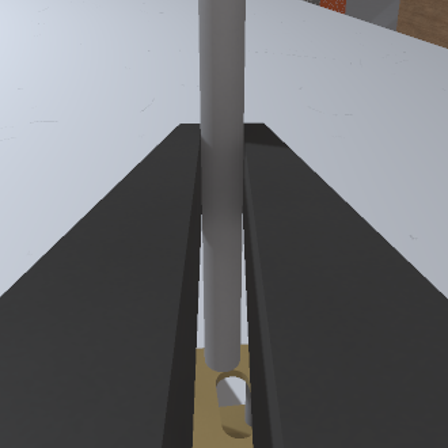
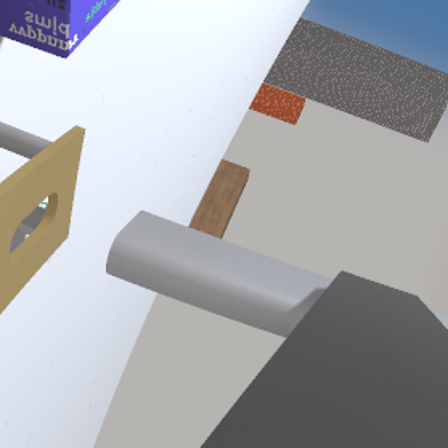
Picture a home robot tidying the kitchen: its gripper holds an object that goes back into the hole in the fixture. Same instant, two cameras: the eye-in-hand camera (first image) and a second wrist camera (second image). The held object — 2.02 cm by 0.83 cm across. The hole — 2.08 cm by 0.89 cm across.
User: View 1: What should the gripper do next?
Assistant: Roll the object 7.0 degrees counterclockwise, as seen from its tail end. Shift the object 3.4 mm right and 1.9 mm toward the camera. Then push it straight in.
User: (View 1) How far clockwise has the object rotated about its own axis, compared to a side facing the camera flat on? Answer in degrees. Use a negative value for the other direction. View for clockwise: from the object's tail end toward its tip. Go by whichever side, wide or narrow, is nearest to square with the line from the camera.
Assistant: 0.0
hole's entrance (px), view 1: (235,402)
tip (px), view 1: (222,339)
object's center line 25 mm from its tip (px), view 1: (222,254)
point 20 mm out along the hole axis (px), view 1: (236,341)
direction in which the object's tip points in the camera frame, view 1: [0.01, 0.91, 0.41]
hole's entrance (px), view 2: (34,226)
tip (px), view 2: (125,240)
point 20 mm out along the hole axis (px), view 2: (124,261)
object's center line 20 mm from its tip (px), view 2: (221,275)
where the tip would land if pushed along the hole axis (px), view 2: (41,207)
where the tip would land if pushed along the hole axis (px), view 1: (222,395)
